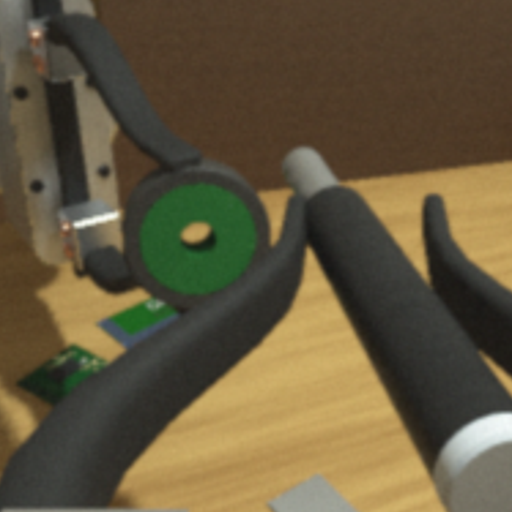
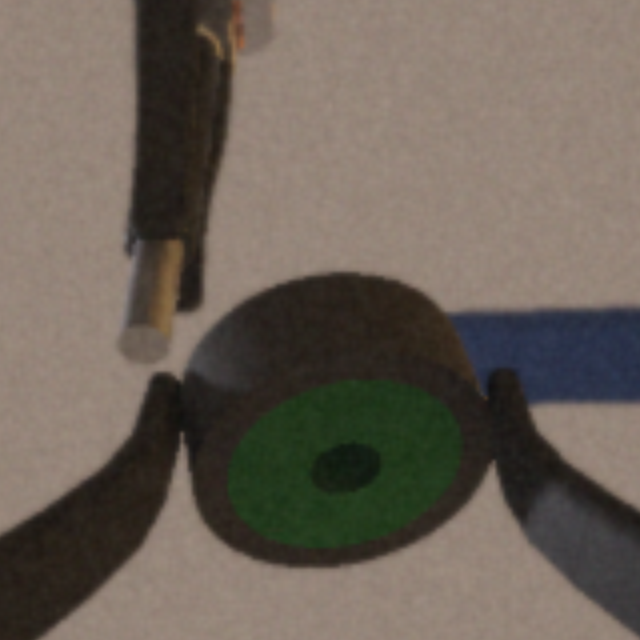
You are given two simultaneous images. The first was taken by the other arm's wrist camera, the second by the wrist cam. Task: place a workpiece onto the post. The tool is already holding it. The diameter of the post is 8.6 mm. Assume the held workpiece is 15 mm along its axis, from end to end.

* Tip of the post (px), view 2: [143, 345]
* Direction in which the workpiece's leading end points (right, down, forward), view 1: [0.28, 0.19, -0.94]
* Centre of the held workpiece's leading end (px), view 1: [198, 240]
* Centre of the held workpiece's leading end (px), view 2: [321, 383]
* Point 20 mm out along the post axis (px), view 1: [283, 137]
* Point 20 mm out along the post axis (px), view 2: [129, 435]
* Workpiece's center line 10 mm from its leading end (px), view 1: [195, 230]
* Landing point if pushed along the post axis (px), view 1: [214, 300]
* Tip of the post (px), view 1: [302, 167]
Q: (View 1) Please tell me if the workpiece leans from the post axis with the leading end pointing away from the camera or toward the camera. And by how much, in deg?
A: Toward, 10 degrees
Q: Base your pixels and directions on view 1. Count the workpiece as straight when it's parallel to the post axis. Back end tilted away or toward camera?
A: away
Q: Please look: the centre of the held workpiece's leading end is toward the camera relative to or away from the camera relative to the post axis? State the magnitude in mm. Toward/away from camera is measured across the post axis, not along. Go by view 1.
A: Away, 22 mm
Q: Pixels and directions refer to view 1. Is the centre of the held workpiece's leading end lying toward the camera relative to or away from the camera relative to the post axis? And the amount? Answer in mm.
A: Away, 22 mm
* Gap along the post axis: 31 mm
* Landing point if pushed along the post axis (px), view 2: [321, 240]
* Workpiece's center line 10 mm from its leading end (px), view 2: [337, 437]
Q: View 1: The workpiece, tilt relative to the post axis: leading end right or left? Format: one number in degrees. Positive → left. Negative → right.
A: -4
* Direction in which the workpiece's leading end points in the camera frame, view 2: [-0.19, -0.65, 0.73]
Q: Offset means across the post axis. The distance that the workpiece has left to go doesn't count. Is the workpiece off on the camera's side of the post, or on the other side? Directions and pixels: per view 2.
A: the camera's side
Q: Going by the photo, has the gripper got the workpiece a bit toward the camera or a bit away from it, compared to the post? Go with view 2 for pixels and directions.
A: A bit toward the camera, 24 mm.
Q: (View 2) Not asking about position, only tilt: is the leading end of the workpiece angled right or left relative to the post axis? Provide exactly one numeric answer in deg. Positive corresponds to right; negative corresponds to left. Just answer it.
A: -11
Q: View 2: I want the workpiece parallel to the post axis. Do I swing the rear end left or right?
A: Left
